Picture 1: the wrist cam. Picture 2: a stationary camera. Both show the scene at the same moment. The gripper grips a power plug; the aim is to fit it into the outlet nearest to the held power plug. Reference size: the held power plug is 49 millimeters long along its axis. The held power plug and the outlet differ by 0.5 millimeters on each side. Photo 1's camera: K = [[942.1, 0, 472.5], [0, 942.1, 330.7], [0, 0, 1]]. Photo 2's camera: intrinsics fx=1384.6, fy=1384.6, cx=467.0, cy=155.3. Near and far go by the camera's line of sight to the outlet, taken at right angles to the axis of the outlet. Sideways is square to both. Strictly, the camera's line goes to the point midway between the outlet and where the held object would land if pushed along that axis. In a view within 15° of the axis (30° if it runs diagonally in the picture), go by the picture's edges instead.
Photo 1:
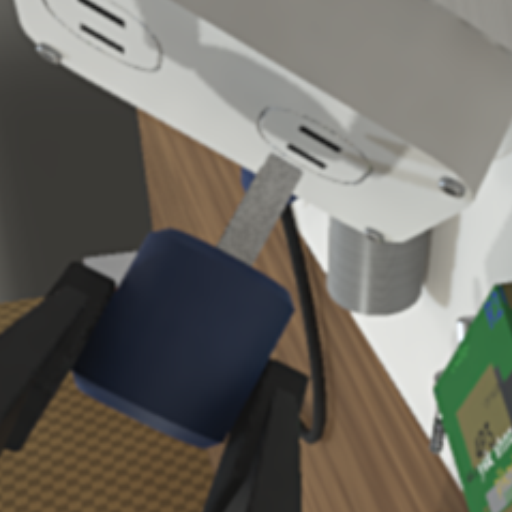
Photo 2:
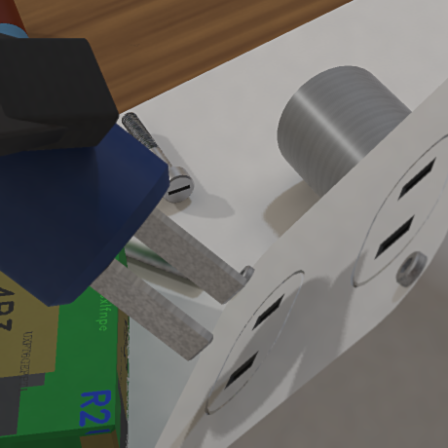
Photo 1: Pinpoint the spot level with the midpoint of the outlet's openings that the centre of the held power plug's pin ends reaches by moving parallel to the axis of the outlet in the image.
(300, 133)
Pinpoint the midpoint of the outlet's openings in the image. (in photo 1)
(313, 148)
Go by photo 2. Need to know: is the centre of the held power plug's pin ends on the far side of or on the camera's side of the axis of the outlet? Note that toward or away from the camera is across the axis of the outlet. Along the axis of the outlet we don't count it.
camera's side
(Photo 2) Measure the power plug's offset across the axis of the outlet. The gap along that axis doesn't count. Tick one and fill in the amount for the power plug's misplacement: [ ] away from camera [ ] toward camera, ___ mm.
Toward camera, 4.9 mm
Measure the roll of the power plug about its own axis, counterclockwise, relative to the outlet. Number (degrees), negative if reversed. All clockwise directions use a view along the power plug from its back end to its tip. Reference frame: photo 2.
0
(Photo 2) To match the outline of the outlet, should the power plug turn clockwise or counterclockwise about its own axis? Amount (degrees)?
0 degrees
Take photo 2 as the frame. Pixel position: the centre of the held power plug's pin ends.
(219, 320)
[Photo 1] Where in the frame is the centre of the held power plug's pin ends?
(282, 168)
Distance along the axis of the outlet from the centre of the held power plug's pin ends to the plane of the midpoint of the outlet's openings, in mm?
7.2 mm
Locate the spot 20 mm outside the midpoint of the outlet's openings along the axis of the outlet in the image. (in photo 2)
(148, 266)
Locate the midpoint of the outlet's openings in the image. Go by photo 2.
(255, 340)
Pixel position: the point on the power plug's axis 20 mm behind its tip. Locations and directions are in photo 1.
(226, 268)
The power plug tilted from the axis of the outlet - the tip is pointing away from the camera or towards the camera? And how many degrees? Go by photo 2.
2 degrees towards
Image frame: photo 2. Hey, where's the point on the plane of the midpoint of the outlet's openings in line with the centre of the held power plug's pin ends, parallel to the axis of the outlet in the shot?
(258, 347)
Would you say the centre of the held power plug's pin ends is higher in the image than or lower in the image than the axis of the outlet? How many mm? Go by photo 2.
0.6 mm lower
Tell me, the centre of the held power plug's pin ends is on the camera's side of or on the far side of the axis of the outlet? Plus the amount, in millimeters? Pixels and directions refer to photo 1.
3.8 mm to the camera's side
